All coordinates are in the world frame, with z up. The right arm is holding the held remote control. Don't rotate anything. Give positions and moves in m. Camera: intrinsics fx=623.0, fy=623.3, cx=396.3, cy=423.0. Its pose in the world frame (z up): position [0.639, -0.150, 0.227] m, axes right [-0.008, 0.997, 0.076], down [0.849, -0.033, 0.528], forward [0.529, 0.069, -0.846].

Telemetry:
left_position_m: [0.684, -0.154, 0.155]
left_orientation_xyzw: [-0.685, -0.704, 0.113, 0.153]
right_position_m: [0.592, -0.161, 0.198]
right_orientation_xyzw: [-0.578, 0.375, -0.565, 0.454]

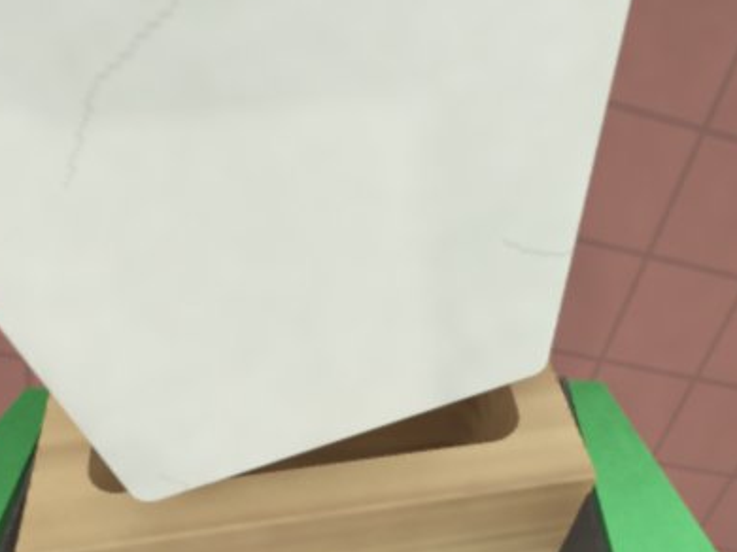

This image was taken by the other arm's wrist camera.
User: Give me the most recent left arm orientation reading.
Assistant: [-0.685, -0.704, 0.113, 0.153]
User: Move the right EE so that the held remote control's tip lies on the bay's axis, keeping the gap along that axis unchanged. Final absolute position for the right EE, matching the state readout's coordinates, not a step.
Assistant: [0.592, -0.164, 0.197]
